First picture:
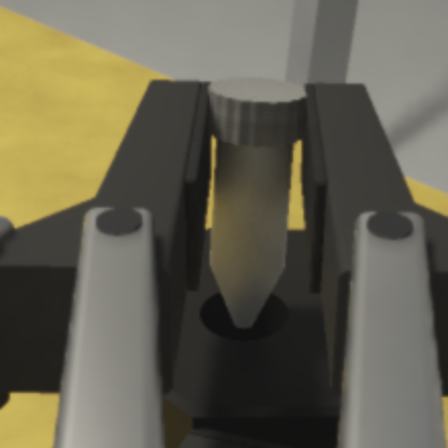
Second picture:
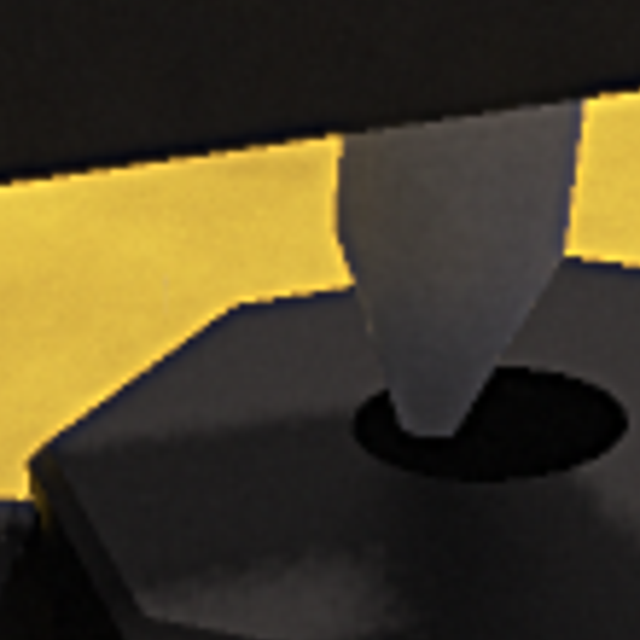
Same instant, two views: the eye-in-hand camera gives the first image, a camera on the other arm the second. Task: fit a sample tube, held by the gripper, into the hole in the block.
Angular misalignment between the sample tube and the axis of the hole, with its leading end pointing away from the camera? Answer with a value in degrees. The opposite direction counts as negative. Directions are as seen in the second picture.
0

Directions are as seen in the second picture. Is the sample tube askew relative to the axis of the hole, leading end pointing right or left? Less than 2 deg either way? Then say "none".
Left

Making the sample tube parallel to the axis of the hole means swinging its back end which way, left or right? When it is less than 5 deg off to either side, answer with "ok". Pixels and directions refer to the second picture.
Left

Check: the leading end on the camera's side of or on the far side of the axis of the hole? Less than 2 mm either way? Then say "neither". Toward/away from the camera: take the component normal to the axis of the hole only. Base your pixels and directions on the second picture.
neither

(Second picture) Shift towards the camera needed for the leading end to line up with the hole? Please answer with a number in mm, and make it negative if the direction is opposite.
-1.0

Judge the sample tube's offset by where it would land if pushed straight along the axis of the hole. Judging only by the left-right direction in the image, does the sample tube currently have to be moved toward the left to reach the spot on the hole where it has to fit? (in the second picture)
No

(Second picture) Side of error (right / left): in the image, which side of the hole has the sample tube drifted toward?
Left
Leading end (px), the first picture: (243, 323)
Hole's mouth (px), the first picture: (244, 312)
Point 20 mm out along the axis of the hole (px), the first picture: (245, 202)
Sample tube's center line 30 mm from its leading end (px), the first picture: (255, 139)
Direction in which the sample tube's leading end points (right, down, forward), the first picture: [-0.07, 0.95, 0.31]
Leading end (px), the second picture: (428, 425)
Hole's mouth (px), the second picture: (490, 421)
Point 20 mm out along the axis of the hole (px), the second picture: (480, 35)
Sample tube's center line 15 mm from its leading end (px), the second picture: (460, 140)
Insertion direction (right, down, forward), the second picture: [0.01, 0.88, 0.48]
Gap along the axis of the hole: 0.3 mm
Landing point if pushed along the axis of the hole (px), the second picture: (428, 431)
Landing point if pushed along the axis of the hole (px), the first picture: (243, 325)

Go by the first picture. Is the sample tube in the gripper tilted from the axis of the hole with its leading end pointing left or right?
Left

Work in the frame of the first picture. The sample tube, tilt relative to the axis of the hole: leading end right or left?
Left

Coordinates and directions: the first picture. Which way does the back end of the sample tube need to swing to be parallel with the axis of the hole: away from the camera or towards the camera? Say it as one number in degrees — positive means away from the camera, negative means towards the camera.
-7

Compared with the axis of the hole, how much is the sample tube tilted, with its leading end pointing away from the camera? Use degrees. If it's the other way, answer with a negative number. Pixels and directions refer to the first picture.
-7
